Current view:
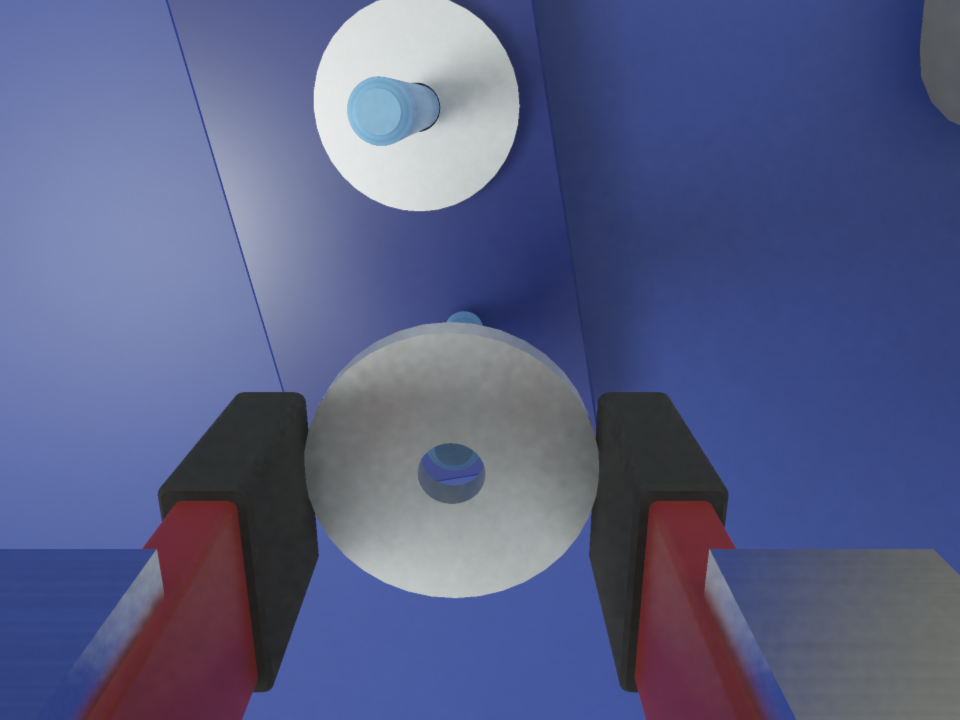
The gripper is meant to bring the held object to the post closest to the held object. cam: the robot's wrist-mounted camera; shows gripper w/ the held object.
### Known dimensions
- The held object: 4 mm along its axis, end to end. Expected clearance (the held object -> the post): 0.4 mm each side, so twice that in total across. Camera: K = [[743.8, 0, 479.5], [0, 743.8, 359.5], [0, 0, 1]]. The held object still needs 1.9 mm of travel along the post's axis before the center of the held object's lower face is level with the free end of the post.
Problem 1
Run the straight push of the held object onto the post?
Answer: Yes. It's lined up and straight, so guide it straight on.
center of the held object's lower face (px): [453, 456]
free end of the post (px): [453, 449]
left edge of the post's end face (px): [434, 447]
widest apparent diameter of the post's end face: 38 px
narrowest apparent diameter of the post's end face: 34 px
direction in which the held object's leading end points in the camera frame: [0.01, -0.33, 0.94]
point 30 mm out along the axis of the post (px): [440, 604]
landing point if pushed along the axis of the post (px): [453, 449]
